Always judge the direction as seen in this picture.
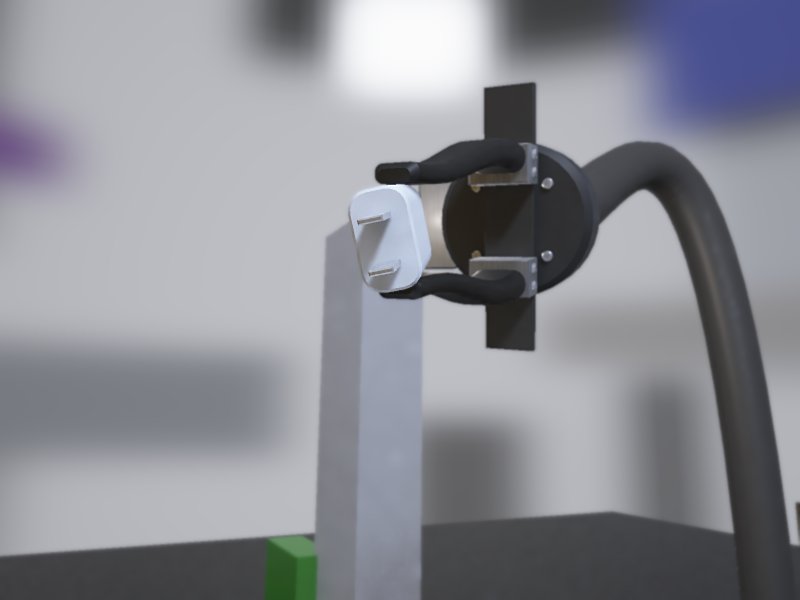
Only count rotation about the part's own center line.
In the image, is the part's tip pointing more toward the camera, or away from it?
toward
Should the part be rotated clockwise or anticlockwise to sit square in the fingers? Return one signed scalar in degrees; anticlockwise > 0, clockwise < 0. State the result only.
-10
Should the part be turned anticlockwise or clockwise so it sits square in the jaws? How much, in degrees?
10 degrees clockwise
